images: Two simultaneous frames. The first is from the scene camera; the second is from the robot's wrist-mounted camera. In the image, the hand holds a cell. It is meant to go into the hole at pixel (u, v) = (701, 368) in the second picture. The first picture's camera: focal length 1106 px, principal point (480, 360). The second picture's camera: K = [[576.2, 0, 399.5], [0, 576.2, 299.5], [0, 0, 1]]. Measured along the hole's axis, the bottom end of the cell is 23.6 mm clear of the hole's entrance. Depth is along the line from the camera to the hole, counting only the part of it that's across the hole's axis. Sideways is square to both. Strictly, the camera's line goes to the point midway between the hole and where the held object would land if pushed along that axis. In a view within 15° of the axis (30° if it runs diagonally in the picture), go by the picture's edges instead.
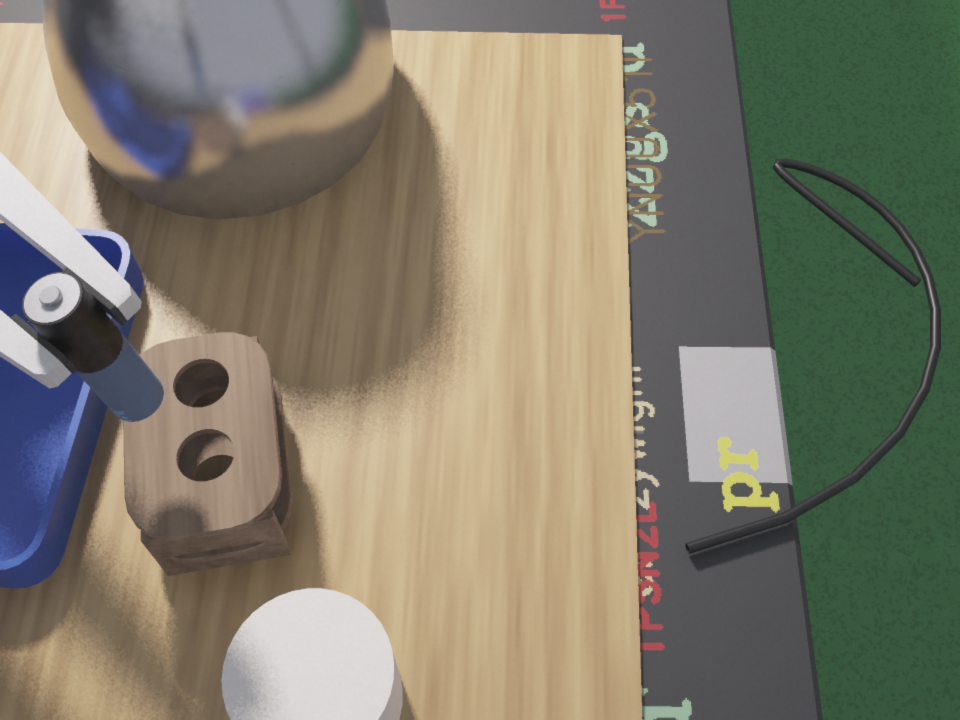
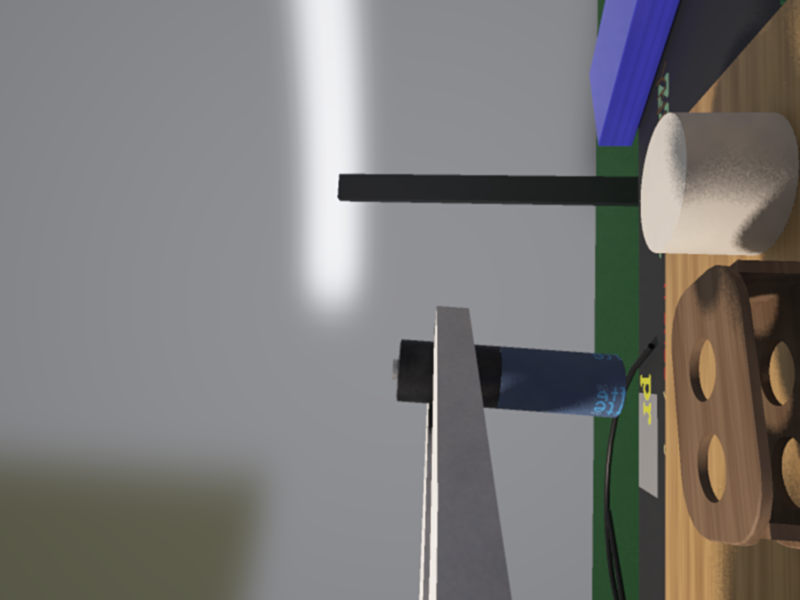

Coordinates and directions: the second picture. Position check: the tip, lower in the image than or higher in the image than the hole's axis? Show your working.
Tip at (616, 385), hole at (701, 368)
Gap along the axis ≈ 23.6 mm
Pushed straight in, it lands at (725, 391)
Its miss has a component of 21.5 px toward the bottom of the picture
Scale that way ≈ 4.28 px/mm
Offset = 21.5 / 4.28 = 5.0 mm
So: Lower
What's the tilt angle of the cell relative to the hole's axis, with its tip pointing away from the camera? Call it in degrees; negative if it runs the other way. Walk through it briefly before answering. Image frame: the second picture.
Tip at (616, 385)
50 mm back along its center line: (398, 369)
If it were straight, that would be at (399, 374)
The difference has a component of 2.6 px nearer to the camera
At about 0.5 px/mm, that's 2.6 / 0.5 = 5.2 mm
Its tail end leans asin(5.2 / 50) = 6° that way, so its tip points further from the camera
So: 6
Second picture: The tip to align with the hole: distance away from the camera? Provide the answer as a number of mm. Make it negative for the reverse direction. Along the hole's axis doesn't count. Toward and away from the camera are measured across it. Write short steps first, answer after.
The second picture: tip at (616, 385), hole at (701, 368)
The first picture: tip at (138, 398), hole at (205, 454)
Let g be the gap along the axis, d the offset away from the second picture's camera, and s the offset downward in the second picture
s ≈ 5.0 mm
In the second picture it looks 17.4 mm out along the axis: 0.93 g + 0.36 d - 0.01 s = 17.4
In the first picture it looks -8.2 mm across the axis (right is positive): 0.83 d + 0.56 s = -8.2
Solving: g = 23.9 mm, d = -13.3 mm
So: 13.3
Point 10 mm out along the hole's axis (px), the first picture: (196, 439)
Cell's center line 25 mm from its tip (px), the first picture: (98, 351)
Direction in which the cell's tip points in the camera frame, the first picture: [0.12, 0.48, 0.87]
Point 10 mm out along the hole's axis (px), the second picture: (659, 366)
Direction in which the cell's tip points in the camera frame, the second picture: [1.00, 0.07, -0.02]
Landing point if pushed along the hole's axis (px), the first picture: (161, 437)
